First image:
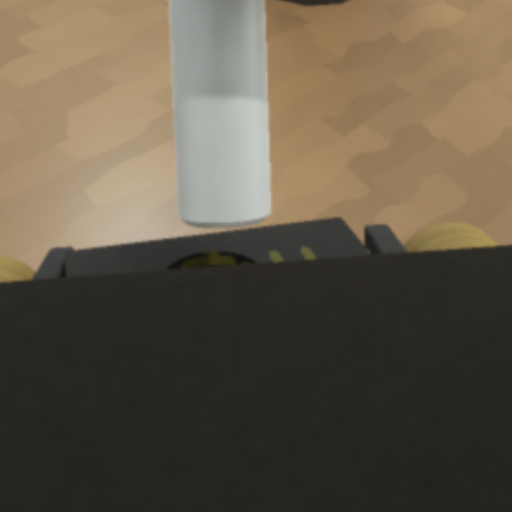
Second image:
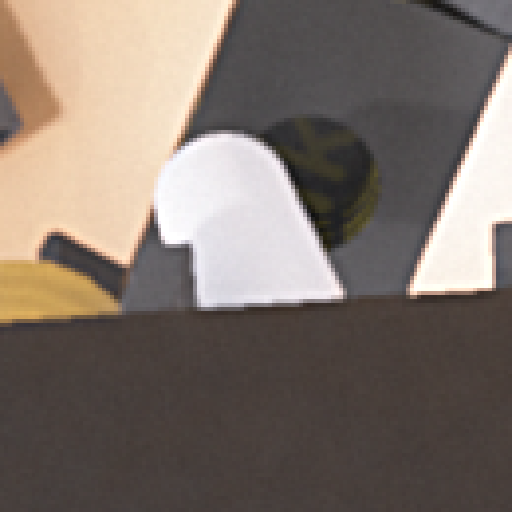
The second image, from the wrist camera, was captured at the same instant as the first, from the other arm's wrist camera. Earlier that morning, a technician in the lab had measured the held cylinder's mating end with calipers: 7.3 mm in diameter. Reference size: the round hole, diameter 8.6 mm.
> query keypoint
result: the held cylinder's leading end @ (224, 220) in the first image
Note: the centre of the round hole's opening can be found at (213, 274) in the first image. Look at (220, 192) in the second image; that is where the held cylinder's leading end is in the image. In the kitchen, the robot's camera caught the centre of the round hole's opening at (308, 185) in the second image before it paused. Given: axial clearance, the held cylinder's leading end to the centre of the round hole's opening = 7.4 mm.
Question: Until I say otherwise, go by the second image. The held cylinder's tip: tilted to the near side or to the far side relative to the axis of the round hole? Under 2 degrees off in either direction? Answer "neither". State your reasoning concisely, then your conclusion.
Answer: Tip at (220, 192)
10 mm back along its center line: (250, 269)
If it were straight, that would be at (210, 246)
The difference has a component of 20.5 px to the far side
At about 18.99 px/mm, that's 20.5 / 18.99 = 1.1 mm
Its tail end leans asin(1.1 / 10) = 6° that way, so its tip points to the near side
Final answer: Near side
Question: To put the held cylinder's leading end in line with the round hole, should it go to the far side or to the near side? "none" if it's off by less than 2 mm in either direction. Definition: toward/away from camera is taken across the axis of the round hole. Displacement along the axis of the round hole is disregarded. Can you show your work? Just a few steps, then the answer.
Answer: The second image: tip at (220, 192), round hole at (308, 185)
The first image: tip at (224, 220), round hole at (213, 274)
Let g be the gap along the axis, d the offset away from the second image's camera, and s the offset to the right in the second image
s ≈ -5.0 mm
In the second image it looks 0.4 mm out along the axis: 0.27 g + 0.96 d + 0.08 s = 0.4
In the first image it looks 4.1 mm out along the axis: 0.88 g + 0.21 d + 0.43 s = 4.1
Solving: g = 7.4 mm, d = -1.2 mm
Final answer: none
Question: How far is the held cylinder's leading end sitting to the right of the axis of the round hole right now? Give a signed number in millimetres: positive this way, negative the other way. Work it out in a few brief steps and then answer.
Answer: Tip at (220, 192), round hole at (308, 185)
Gap along the axis ≈ 7.4 mm
Pushed straight in, it lands at (226, 157)
Its miss has a component of 84.2 px left
Scale that way ≈ 16.79 px/mm
Offset = 84.2 / 16.79 = 5.0 mm
Final answer: -5.0
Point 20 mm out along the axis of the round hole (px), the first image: (203, 48)
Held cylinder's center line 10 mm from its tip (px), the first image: (220, 92)
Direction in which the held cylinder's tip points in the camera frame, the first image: [0.03, 0.99, 0.11]
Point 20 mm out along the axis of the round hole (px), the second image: (306, 296)
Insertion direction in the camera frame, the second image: [-0.02, -0.21, 0.98]
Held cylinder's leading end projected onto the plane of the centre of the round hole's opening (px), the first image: (227, 303)
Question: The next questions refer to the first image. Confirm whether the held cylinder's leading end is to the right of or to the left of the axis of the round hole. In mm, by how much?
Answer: 1.1 mm right
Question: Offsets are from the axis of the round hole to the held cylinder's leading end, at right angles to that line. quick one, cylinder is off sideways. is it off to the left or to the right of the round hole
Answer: to the right
